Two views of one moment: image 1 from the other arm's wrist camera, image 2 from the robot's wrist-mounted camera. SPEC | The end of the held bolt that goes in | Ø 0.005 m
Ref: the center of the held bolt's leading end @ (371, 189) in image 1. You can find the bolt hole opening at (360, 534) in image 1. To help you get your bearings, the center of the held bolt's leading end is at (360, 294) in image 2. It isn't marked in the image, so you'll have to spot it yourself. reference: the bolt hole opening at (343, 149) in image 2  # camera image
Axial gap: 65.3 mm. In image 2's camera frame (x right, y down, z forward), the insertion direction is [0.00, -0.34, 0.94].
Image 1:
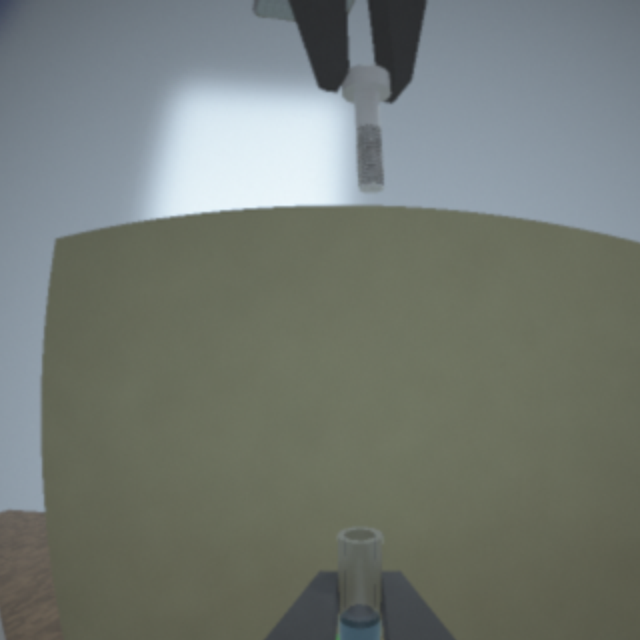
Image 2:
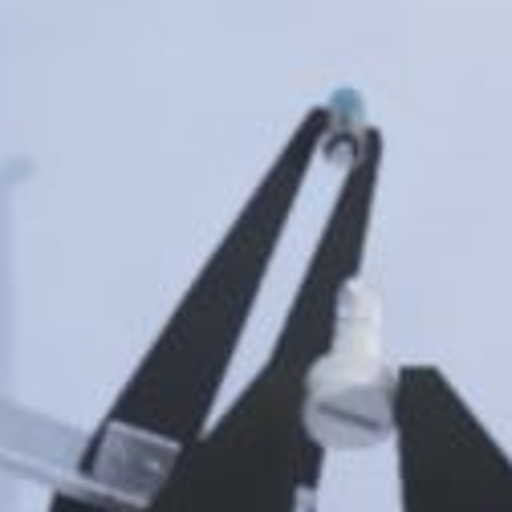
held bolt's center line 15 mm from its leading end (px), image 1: (367, 122)
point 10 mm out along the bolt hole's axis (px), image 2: (343, 165)
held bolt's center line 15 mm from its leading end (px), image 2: (354, 355)
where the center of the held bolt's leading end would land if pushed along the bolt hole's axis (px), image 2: (359, 140)
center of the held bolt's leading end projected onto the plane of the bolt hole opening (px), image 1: (370, 529)
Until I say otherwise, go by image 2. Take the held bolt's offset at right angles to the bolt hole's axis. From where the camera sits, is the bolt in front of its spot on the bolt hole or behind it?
in front
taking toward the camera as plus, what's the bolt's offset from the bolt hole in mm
+1.8 mm
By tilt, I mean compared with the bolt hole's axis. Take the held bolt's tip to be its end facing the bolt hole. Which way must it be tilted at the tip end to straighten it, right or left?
left
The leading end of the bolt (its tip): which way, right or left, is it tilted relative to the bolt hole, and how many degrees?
Right, 3°
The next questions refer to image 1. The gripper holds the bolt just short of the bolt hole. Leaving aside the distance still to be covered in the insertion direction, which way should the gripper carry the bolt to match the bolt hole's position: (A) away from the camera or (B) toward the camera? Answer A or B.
B
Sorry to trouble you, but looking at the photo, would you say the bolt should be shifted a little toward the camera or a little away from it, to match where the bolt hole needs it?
toward
